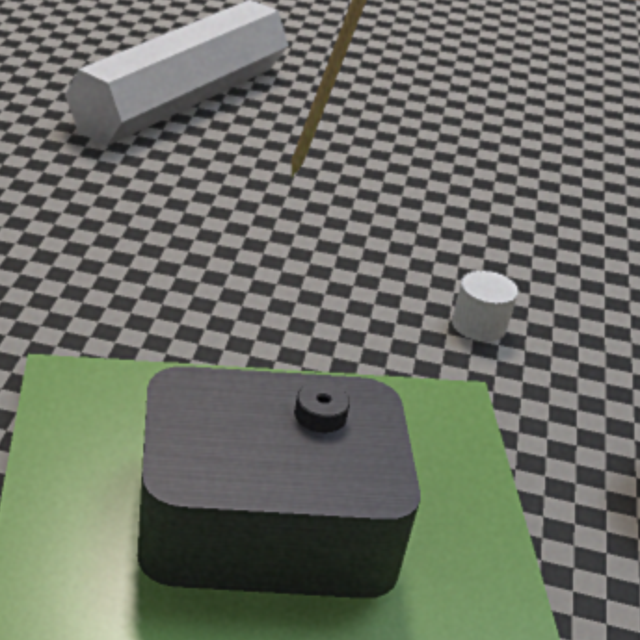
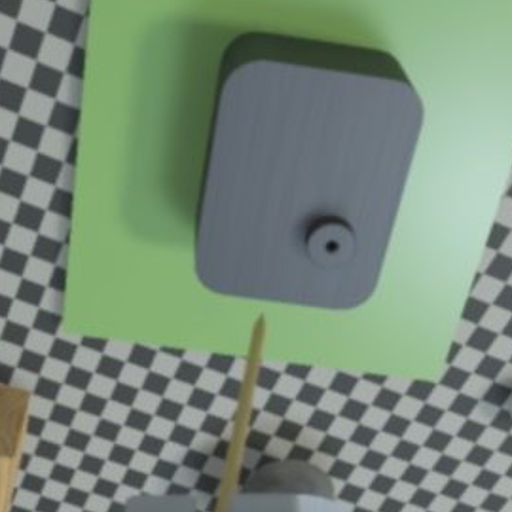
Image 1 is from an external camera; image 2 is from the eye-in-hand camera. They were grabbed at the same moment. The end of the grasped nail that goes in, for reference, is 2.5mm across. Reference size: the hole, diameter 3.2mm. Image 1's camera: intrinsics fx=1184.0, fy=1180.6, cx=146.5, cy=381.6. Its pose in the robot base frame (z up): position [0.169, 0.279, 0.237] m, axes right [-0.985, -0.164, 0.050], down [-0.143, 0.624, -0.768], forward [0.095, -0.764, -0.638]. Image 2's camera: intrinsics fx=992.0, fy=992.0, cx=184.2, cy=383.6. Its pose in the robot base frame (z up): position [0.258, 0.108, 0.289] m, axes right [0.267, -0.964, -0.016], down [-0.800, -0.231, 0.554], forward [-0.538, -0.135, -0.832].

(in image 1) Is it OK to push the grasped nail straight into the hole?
No. Tilt the grasped nail's rear end 11° to the left and 6° further from the camera, pivoting on its tip. Move the grasped nail 15.3 mm to the right and 30.0 mm further from the camera. Then guide it straight in.
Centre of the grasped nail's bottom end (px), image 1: (291, 176)
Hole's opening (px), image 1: (323, 398)
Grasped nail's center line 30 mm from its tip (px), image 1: (341, 46)
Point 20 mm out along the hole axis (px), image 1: (335, 337)
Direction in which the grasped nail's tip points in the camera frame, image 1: [-0.21, 0.65, 0.73]
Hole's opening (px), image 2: (331, 247)
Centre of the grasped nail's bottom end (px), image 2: (262, 314)
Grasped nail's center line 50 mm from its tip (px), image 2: (224, 505)
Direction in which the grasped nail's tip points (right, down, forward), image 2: [0.18, -0.66, 0.73]
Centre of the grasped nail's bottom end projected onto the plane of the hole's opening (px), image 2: (247, 164)
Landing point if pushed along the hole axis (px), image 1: (249, 465)

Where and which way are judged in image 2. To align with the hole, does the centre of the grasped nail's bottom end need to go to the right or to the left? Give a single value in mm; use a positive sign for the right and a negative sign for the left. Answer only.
18.1

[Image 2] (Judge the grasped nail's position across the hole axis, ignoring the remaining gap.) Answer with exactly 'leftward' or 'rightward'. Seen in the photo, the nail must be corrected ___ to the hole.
rightward

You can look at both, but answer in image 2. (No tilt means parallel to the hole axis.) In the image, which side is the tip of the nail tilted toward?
Right

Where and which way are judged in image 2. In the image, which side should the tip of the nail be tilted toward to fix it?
Left
